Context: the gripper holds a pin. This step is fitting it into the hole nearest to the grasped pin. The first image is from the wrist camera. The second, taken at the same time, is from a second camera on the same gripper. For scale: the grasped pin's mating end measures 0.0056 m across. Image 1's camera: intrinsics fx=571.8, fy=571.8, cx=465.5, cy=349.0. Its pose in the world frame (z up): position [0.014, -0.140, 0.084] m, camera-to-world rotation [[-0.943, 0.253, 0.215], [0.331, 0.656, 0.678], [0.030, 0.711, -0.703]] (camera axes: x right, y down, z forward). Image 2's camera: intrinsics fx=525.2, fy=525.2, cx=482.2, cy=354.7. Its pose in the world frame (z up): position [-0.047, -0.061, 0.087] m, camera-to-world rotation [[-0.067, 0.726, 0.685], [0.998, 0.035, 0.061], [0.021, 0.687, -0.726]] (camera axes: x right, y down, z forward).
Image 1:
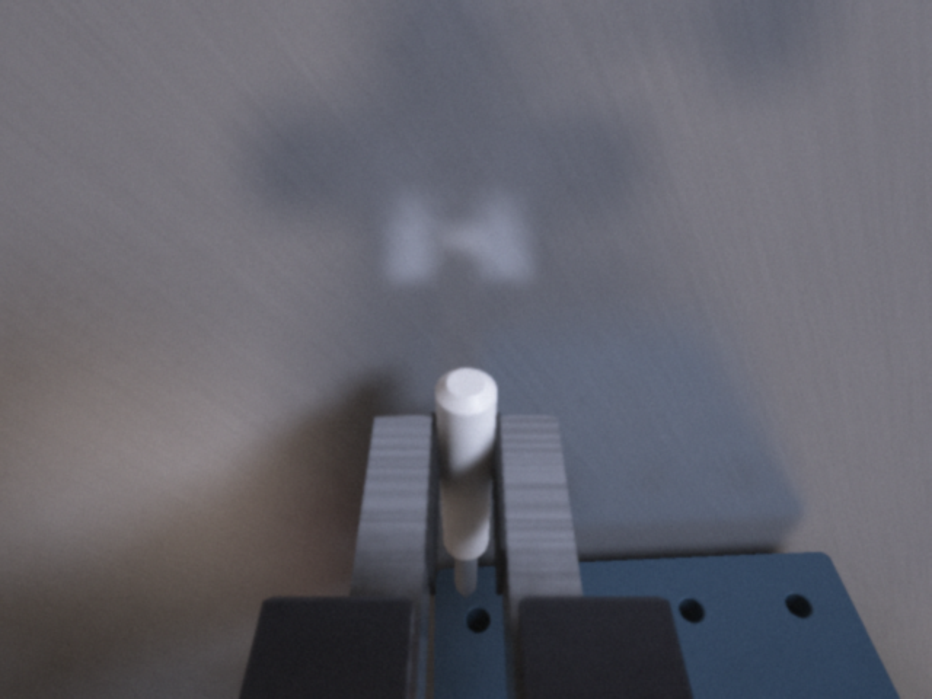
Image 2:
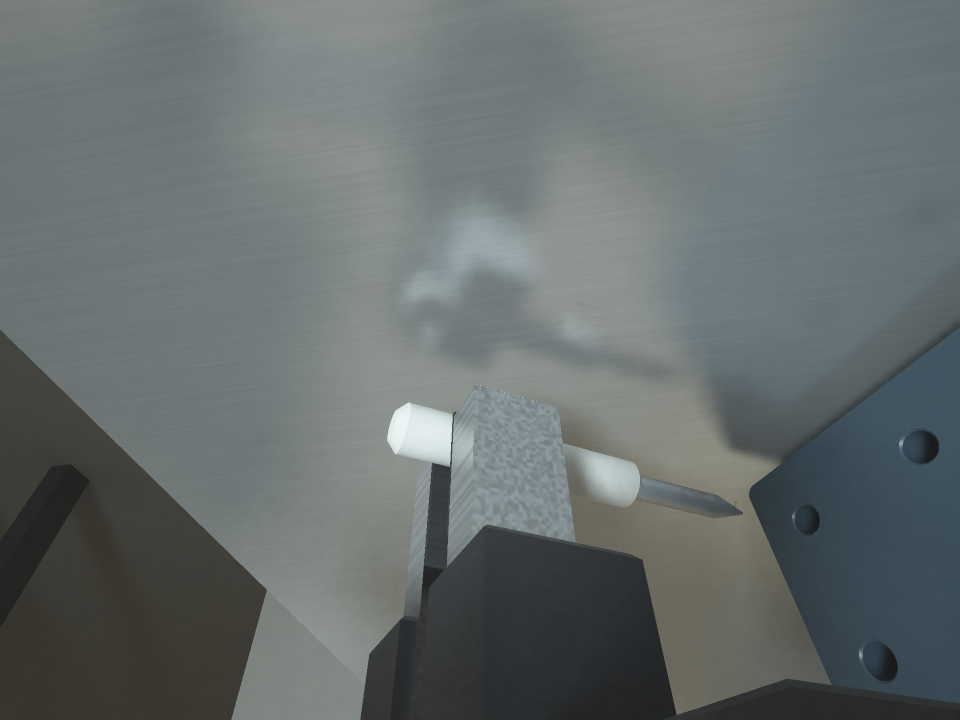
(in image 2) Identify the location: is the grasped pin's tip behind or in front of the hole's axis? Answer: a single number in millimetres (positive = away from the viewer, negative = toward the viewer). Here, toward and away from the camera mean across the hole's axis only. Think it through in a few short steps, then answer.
Image 2: leading end at (741, 513), hole at (805, 519)
Image 1: leading end at (466, 596), hole at (477, 619)
Let g be the gap along the axis, d the offset away from image 2's camera, and s the offset downward in image 2
s ≈ 1.7 mm
In image 2 it looks 13.2 mm out along the axis: 0.66 g + 0.75 d - 0.01 s = 13.2
In image 1 it looks -2.8 mm across the axis (right is positive): -0.78 d - 0.63 s = -2.8
Solving: g = 17.5 mm, d = 2.2 mm
Answer: 2.2
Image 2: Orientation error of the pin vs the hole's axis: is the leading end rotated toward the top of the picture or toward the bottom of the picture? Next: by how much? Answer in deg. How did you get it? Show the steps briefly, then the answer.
Leading end at (741, 513)
50 mm back along its center line: (561, 467)
If it were straight, that would be at (557, 474)
The difference has a component of 7.0 px toward the top of the picture
At about 4.68 px/mm, that's 7.0 / 4.68 = 1.5 mm
Its rear end leans asin(1.5 / 50) = 2° that way, so its leading end points toward the bottom of the picture
Answer: 2° down
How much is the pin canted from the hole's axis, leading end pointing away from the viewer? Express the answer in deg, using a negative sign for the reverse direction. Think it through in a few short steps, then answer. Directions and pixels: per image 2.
Leading end at (741, 513)
50 mm back along its center line: (561, 467)
If it were straight, that would be at (557, 474)
The difference has a component of 2.4 px toward the viewer
At about 2.04 px/mm, that's 2.4 / 2.04 = 1.2 mm
Its rear end leans asin(1.2 / 50) = 1° that way, so its leading end points away from the viewer
Answer: 1
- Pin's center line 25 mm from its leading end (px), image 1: (466, 555)
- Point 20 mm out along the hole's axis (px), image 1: (475, 592)
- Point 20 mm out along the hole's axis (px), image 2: (740, 505)
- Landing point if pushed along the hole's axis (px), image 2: (797, 525)
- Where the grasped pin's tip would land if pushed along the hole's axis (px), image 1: (468, 619)
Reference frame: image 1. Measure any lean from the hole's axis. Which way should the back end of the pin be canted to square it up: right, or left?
It should be canted left.
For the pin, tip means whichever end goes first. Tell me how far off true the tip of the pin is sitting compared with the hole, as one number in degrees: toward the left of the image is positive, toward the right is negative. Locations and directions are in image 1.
2°
